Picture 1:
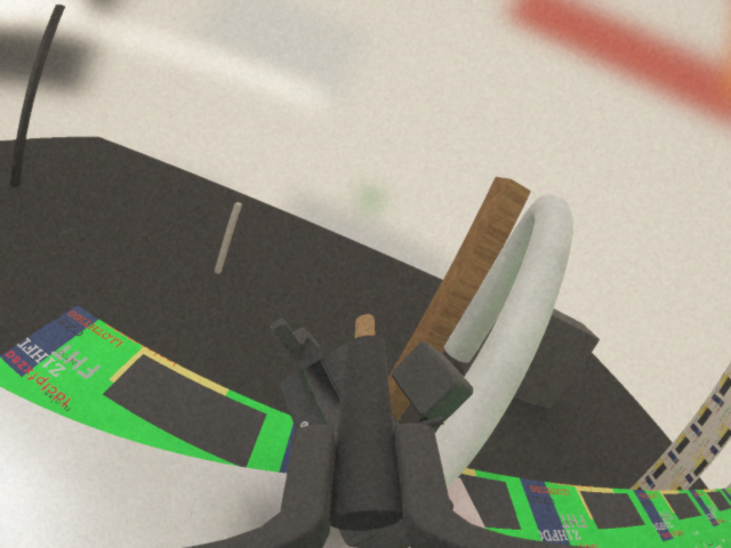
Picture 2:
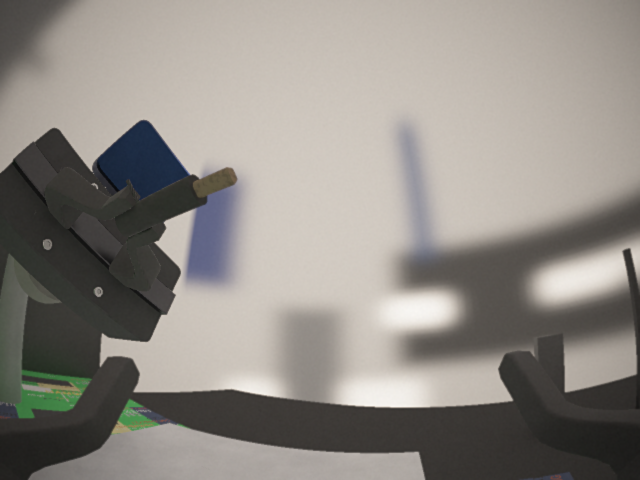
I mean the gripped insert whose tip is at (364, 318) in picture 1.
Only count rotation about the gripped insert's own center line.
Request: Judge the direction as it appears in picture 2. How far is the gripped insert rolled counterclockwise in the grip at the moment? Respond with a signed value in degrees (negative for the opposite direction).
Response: -17
